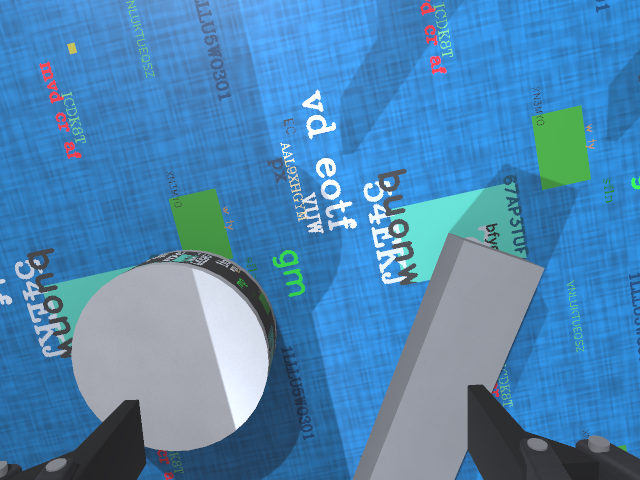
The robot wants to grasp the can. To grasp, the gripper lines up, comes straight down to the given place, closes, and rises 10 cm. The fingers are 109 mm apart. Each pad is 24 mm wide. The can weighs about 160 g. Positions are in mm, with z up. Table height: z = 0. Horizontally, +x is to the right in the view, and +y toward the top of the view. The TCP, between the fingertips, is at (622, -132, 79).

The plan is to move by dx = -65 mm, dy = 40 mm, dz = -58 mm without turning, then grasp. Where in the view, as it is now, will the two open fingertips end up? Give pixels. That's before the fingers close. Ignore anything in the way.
(43, 275) and (285, 264)

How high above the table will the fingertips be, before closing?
21 mm

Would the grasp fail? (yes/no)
yes
